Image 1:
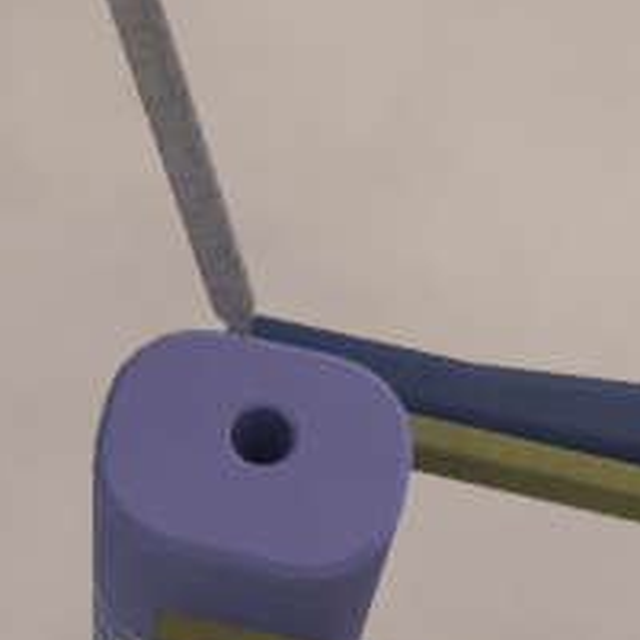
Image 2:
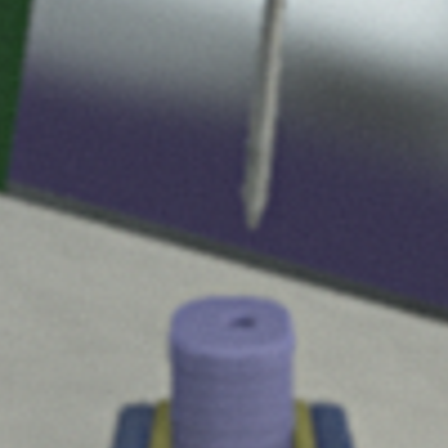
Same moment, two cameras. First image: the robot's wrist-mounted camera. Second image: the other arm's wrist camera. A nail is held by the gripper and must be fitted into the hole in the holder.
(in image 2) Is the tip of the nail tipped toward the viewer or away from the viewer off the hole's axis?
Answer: Toward
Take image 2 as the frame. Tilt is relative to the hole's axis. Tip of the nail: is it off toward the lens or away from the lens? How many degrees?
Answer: Toward the lens, 15°
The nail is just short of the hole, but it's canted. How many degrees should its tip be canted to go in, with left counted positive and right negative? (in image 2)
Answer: -6°
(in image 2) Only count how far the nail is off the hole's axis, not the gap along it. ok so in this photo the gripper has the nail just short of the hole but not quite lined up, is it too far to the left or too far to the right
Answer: too far to the right
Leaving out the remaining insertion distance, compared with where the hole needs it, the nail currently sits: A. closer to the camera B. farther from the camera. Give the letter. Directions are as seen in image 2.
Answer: B
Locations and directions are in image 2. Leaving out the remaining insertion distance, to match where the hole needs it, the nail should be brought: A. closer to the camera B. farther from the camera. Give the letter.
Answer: A
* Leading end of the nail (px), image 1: (245,338)
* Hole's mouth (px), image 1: (262,435)
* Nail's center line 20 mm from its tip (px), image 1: (183,150)
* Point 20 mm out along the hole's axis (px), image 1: (282,311)
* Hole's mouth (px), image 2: (239,321)
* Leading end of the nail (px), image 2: (251,229)
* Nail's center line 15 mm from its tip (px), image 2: (264,103)
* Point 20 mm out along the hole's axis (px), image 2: (239,161)
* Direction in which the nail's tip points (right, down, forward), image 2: [-0.10, 0.97, 0.23]
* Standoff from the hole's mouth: 11.3 mm
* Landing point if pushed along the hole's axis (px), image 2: (251,315)
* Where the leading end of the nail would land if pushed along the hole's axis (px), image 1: (236,405)
